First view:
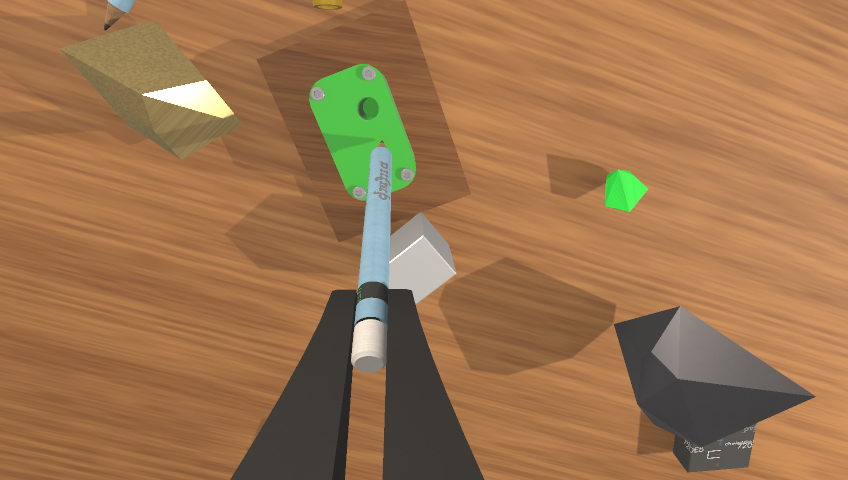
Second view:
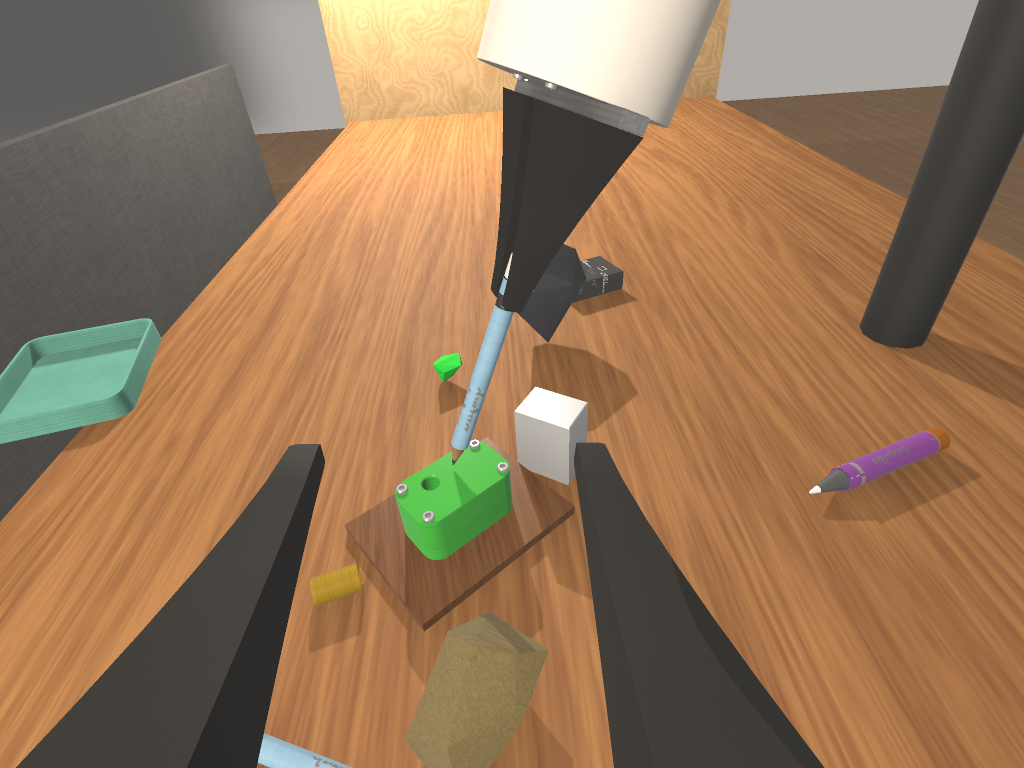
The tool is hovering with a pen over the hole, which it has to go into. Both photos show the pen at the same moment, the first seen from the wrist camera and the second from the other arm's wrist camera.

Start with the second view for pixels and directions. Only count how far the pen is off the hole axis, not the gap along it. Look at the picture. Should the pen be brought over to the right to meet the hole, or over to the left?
left
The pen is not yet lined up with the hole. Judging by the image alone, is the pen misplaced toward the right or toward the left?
Toward the right
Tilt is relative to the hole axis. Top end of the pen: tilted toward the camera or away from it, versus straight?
Away
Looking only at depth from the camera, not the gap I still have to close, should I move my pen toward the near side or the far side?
Toward the near side.
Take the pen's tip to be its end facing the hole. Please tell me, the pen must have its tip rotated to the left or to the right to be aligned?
To the right.
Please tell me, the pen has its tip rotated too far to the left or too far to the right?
Too far to the left.
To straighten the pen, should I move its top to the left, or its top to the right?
Top to the left
